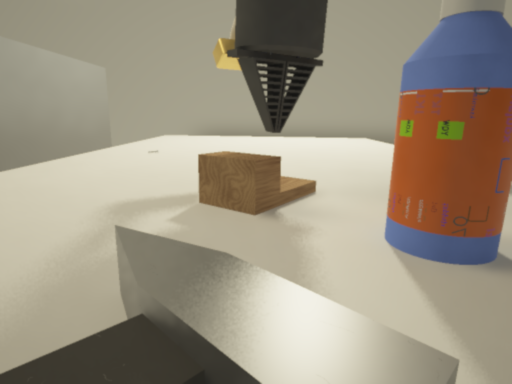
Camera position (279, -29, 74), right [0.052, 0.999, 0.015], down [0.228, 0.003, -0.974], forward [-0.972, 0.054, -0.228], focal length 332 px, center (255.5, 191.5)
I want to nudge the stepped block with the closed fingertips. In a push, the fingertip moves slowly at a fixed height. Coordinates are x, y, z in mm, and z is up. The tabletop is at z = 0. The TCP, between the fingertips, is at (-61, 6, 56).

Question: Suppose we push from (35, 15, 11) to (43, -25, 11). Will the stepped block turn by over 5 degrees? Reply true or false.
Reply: true
